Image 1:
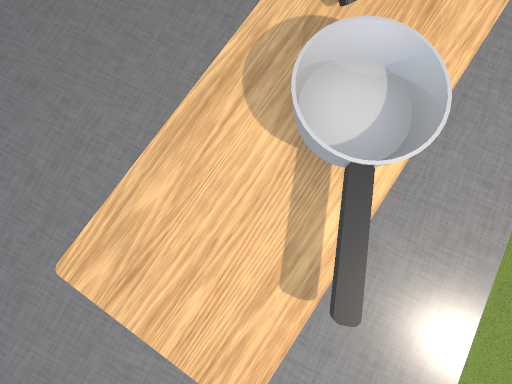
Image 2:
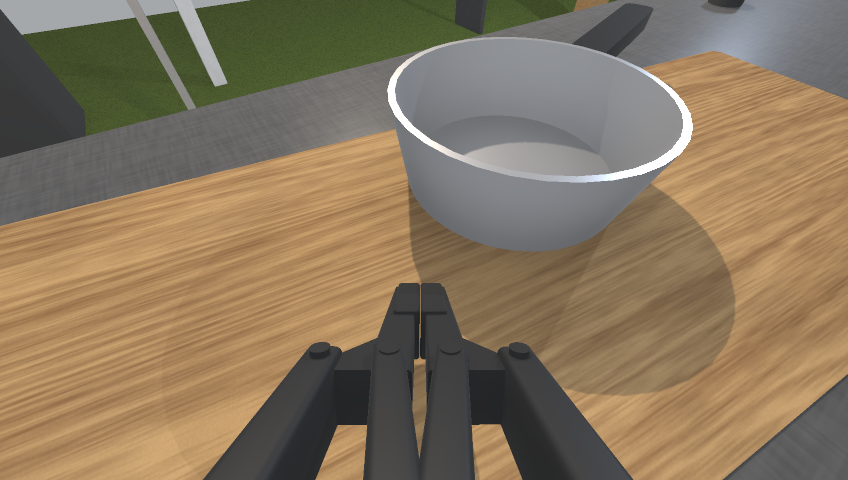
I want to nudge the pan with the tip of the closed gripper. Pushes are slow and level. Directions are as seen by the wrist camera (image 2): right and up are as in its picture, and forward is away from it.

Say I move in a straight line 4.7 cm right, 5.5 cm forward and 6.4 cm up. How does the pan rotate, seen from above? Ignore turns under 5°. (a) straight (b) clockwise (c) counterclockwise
a

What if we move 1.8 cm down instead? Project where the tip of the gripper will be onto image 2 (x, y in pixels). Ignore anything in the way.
(420, 351)

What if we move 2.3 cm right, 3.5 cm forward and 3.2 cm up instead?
(470, 222)

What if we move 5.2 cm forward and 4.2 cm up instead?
(421, 204)

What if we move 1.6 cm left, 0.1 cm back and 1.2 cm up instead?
(375, 271)
